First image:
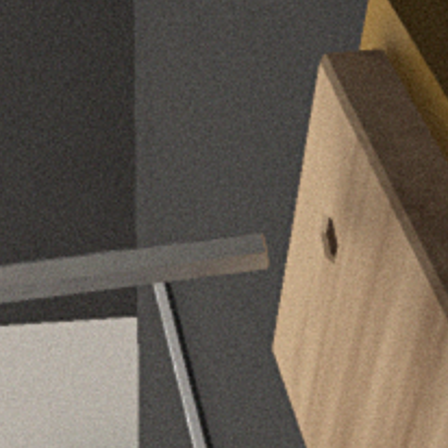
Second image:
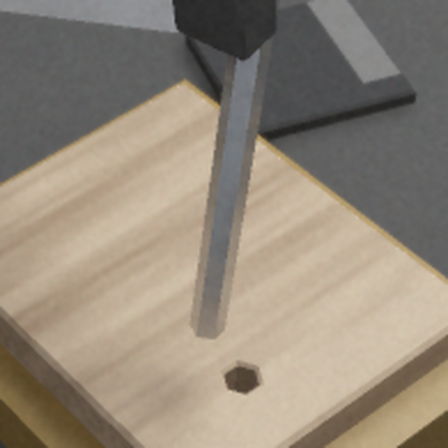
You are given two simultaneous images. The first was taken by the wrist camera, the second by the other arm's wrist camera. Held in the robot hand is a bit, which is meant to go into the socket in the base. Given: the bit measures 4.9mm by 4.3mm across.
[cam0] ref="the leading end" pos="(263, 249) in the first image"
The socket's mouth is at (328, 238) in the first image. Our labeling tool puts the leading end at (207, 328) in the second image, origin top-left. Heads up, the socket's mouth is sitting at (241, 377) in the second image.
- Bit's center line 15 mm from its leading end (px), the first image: (137, 266)
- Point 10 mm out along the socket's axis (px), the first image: (246, 244)
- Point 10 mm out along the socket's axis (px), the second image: (245, 331)
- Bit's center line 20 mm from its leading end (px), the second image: (223, 221)
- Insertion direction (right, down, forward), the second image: [0.05, 0.67, 0.75]
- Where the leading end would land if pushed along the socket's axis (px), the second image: (204, 371)
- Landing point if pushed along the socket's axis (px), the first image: (343, 244)
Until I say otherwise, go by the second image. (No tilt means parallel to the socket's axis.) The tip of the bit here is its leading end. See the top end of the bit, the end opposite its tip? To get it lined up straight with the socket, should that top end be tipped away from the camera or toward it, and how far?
Toward the camera, 4 degrees.
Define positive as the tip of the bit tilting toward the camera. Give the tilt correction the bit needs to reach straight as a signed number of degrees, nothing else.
-4
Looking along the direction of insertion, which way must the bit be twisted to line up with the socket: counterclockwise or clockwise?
clockwise
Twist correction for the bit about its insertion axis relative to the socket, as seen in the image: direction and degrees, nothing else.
clockwise 10°
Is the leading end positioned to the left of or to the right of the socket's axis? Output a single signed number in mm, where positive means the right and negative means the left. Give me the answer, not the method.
-5
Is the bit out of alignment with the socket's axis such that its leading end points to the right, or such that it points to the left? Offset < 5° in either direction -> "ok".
ok
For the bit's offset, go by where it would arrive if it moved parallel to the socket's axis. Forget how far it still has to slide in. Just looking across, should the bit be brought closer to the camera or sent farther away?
closer
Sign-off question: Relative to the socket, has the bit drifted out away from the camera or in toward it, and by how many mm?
Out away from the camera, 1 mm
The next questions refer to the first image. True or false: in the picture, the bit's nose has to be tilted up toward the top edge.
False
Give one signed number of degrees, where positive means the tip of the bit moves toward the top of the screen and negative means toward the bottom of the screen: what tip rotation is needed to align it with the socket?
-3
